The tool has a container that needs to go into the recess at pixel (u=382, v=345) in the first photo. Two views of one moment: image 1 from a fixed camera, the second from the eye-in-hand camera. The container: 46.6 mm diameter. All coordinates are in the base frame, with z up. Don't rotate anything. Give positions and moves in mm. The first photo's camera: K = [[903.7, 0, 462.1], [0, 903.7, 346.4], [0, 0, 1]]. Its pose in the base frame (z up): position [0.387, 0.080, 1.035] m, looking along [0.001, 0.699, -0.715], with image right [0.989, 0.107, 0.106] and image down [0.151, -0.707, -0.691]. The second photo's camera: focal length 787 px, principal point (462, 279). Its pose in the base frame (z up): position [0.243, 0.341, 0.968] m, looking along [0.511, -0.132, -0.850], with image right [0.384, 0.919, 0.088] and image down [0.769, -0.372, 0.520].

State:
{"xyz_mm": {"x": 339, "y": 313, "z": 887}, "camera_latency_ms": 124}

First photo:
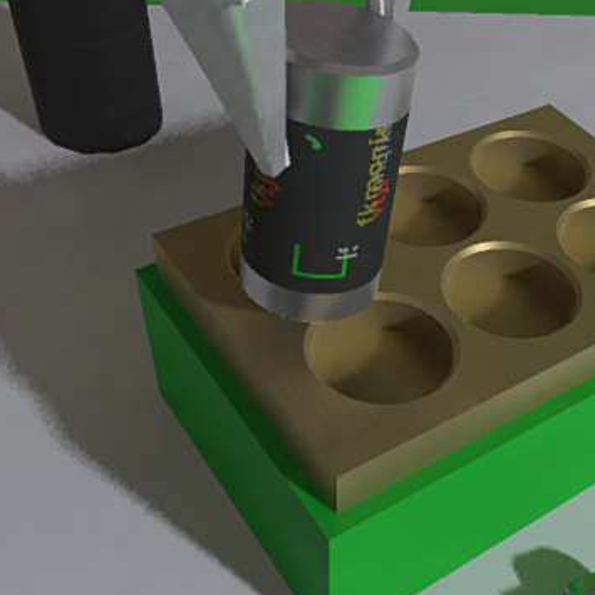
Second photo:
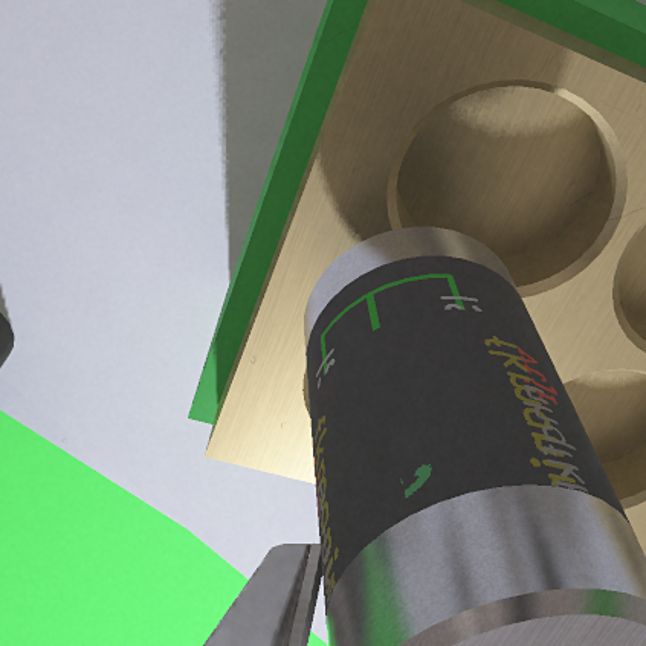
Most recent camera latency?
124 ms
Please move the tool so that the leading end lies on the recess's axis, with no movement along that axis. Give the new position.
{"x": 367, "y": 300, "z": 887}
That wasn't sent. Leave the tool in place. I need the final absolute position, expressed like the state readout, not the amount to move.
{"x": 339, "y": 313, "z": 887}
